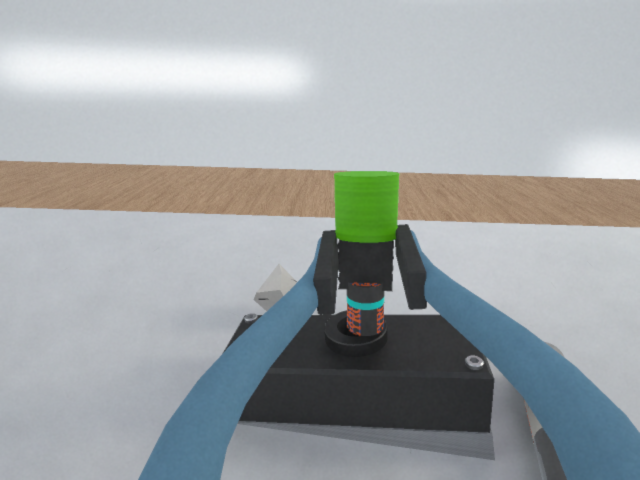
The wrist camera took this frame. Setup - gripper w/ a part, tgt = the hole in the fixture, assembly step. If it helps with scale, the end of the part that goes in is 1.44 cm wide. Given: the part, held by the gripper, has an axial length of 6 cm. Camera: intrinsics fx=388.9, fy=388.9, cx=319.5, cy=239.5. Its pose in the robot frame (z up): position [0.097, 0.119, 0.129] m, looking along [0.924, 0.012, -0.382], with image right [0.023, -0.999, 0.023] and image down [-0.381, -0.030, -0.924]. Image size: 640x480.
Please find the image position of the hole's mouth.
(355, 325)
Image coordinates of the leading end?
(365, 326)
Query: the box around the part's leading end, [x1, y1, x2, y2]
[347, 317, 382, 336]
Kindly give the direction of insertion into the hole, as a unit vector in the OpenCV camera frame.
[0.10, 0.93, 0.36]
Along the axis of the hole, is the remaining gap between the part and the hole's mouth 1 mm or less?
yes
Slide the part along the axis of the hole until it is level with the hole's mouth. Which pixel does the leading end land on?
(365, 328)
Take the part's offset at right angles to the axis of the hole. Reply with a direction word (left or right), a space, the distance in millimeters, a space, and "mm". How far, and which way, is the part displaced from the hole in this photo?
right 4 mm
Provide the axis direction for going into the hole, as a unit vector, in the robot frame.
[-0.01, -0.12, -0.99]
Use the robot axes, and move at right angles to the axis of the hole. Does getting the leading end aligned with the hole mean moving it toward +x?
yes
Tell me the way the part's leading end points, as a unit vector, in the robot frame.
[-0.04, -0.06, -1.00]
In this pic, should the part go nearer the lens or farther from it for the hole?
Farther
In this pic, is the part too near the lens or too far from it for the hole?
Too near
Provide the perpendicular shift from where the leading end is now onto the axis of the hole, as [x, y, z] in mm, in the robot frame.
[2.4, 3.8, -0.5]
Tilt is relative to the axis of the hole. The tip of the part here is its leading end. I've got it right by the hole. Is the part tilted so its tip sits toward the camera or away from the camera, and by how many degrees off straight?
Tip toward the camera, 2°
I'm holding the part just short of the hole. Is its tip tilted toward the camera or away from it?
Toward the camera.
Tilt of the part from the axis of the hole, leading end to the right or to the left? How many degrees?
left, 3 degrees
